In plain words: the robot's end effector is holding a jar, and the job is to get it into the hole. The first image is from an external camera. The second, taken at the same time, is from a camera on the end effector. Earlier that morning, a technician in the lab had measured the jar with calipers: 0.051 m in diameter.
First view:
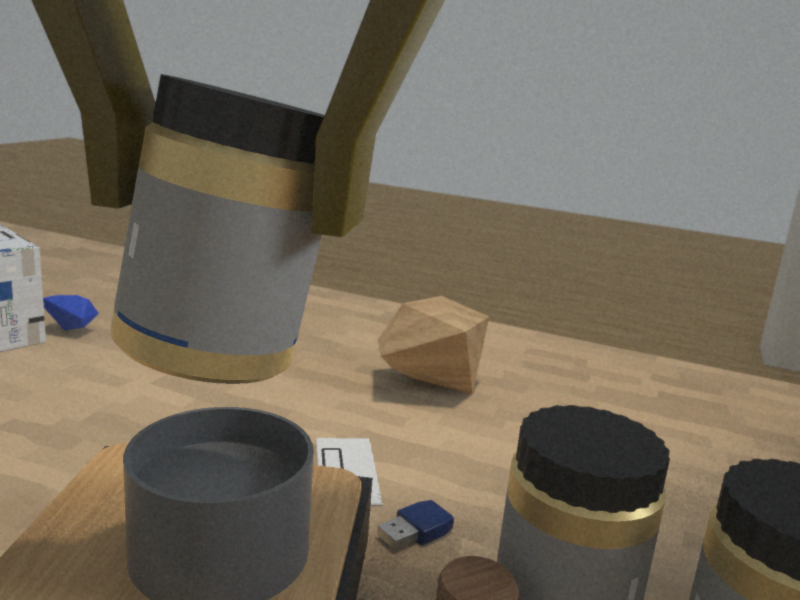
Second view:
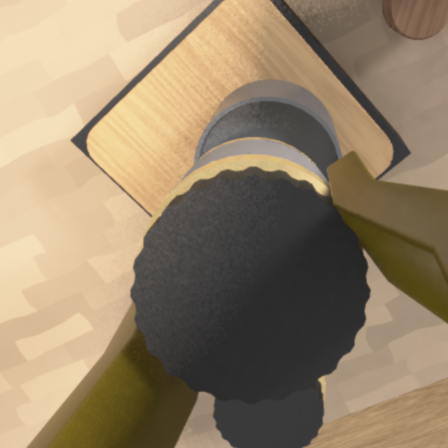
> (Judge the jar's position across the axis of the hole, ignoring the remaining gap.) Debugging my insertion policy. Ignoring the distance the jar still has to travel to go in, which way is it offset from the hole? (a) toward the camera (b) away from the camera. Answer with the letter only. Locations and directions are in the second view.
b
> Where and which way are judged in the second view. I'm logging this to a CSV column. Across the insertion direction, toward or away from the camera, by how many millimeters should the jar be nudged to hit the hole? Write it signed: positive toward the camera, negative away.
4.8
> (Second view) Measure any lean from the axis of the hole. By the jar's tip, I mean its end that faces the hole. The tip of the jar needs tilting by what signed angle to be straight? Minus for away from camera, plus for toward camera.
+11°
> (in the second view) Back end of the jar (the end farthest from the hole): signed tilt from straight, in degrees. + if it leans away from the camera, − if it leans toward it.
-11°
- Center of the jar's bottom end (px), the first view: (202, 349)
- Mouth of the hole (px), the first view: (221, 449)
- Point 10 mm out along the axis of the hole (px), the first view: (221, 419)
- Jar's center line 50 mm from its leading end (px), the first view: (237, 179)
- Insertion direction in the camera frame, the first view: [-0.08, 0.95, 0.31]
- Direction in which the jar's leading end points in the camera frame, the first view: [-0.25, 0.94, 0.22]
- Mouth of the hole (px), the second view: (268, 170)
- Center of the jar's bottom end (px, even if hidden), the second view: (255, 215)
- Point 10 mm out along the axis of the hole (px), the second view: (267, 179)
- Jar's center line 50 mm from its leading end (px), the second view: (253, 261)
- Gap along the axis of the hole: 32.5 mm
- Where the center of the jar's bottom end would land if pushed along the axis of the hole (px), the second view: (260, 181)
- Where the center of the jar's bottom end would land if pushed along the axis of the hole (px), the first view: (202, 449)
